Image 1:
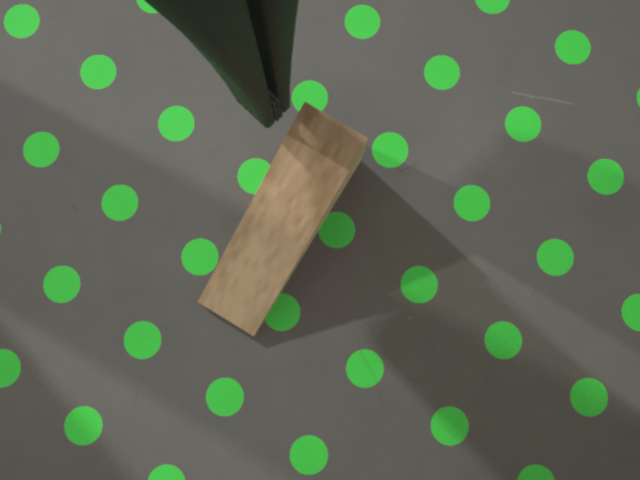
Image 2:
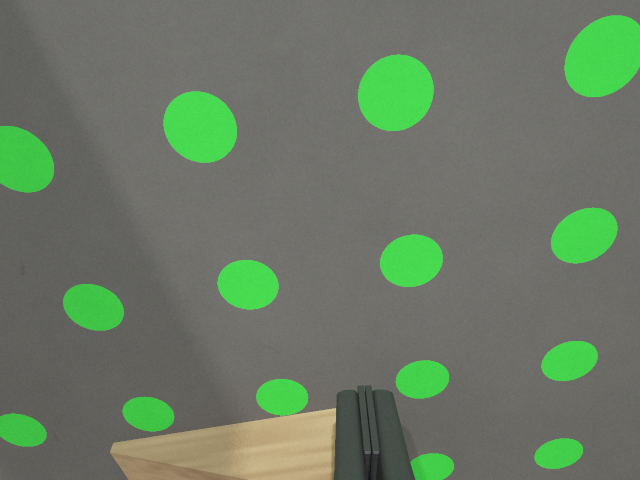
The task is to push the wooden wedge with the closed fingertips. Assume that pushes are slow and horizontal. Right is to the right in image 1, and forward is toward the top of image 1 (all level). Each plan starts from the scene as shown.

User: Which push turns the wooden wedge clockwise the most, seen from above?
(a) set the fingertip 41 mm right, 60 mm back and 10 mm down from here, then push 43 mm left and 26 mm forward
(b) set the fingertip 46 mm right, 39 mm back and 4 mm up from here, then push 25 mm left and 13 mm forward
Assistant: (a)

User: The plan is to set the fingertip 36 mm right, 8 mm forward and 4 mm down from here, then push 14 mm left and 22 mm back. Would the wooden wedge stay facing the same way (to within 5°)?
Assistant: Yes.

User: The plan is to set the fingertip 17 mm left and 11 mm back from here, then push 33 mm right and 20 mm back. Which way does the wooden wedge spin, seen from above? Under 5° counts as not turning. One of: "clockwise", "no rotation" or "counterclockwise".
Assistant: clockwise

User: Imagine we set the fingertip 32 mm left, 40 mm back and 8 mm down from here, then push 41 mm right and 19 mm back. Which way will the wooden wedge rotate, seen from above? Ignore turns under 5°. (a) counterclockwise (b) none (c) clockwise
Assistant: a

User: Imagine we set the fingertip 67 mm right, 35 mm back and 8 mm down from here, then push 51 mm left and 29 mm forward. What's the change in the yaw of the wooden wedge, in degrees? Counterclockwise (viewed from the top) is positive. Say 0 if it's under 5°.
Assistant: 40

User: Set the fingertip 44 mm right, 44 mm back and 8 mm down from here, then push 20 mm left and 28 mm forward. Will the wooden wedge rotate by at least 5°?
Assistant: Yes

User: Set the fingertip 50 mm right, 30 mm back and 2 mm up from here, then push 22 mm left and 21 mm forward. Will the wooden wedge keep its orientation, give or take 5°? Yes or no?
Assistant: No

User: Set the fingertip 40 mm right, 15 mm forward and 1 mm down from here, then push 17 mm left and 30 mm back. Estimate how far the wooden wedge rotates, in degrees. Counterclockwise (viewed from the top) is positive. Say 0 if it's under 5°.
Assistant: 0

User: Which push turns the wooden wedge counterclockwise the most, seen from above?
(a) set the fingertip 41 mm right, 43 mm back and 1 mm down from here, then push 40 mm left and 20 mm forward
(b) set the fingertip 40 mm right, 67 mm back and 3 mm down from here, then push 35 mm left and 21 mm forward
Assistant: (a)

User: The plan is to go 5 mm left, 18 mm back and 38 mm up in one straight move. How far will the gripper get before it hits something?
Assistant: All the way

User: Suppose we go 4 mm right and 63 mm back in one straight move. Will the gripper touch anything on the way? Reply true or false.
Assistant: true
